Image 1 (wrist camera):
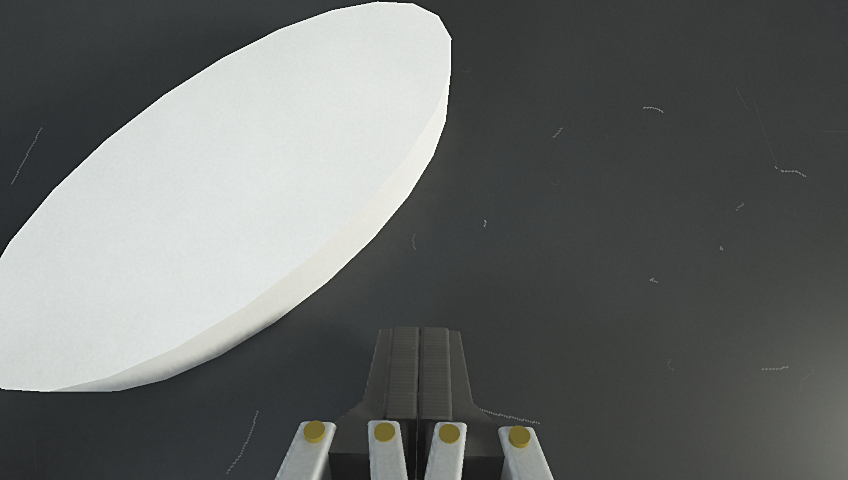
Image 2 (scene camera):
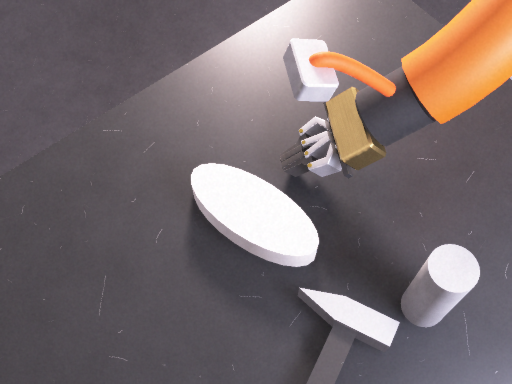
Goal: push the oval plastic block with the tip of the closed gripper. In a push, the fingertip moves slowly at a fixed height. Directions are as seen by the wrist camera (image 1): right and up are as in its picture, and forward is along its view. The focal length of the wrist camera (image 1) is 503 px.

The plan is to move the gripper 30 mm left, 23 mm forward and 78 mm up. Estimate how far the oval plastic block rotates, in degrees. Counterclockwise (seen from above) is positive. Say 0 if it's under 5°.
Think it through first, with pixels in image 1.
The push goes from (418, 359) to (329, 107).
In image 1, it goes mostly up.
The center of mass is at (249, 193). Projected to the push's height, it's at (252, 196).
The push's line passes right of the center of mass.
Pushing up, right of the center of mass, turns it counterclockwise.
Answer: 28

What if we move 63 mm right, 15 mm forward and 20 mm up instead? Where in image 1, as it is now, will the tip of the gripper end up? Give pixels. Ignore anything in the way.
(619, 283)

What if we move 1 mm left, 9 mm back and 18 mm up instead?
(416, 300)

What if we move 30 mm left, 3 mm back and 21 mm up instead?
(311, 288)

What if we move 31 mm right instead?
(526, 359)
